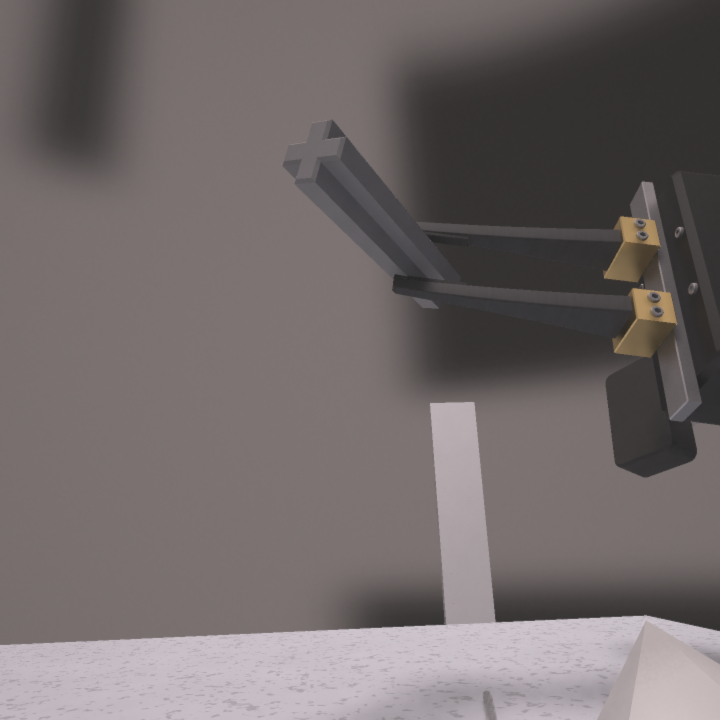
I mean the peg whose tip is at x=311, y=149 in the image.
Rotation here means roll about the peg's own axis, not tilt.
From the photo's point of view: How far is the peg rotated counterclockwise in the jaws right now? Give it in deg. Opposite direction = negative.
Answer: -15

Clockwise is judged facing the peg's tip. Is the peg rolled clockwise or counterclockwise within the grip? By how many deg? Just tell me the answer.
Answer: clockwise, 15 deg
